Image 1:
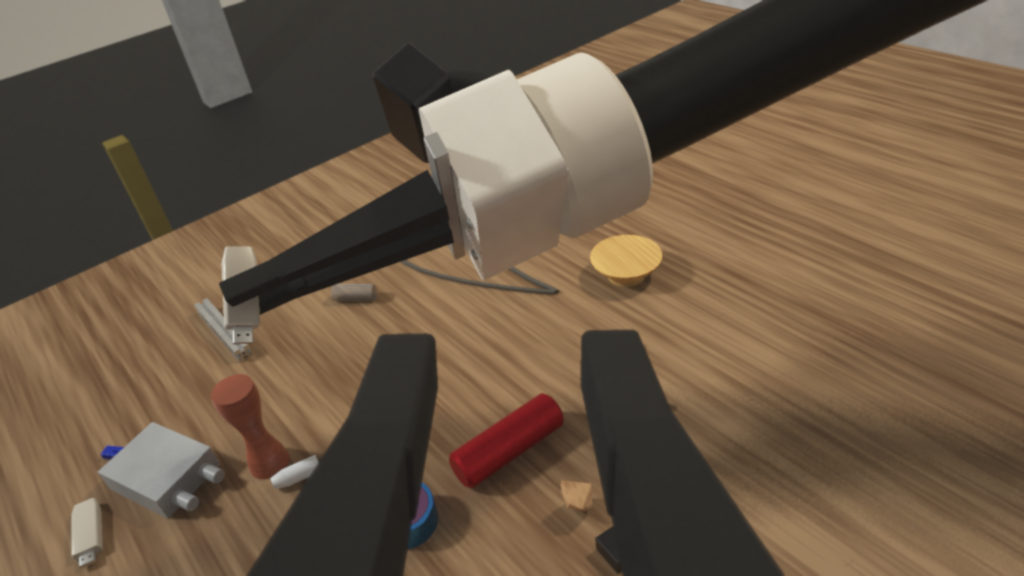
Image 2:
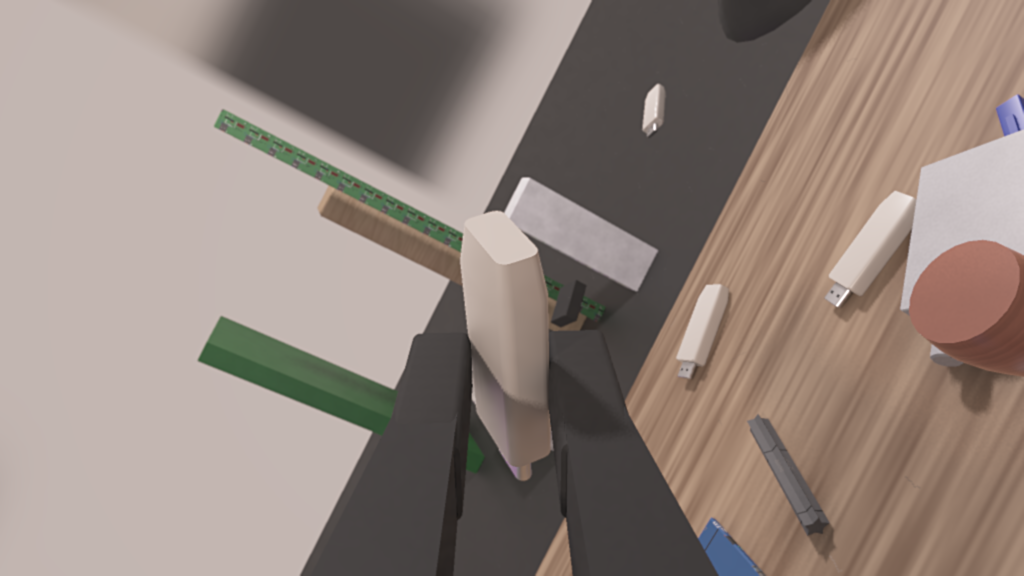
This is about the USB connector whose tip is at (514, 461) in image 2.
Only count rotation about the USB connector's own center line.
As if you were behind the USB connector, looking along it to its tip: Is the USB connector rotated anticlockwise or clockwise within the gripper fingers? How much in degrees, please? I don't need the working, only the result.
Anticlockwise, 25°
